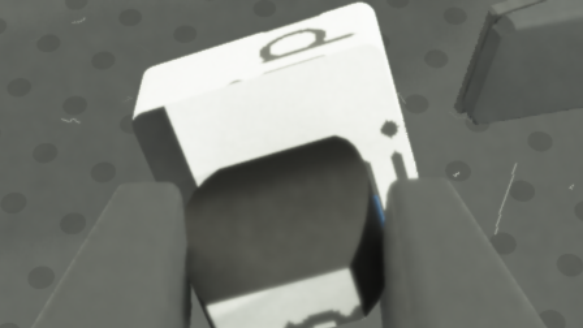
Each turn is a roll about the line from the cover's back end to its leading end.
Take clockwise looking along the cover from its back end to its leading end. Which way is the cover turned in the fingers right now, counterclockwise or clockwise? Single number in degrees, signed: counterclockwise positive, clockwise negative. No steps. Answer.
+17
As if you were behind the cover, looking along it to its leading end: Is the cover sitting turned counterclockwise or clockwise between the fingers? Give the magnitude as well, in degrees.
counterclockwise, 17°
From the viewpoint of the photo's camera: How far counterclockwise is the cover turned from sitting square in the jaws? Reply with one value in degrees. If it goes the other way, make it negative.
+17
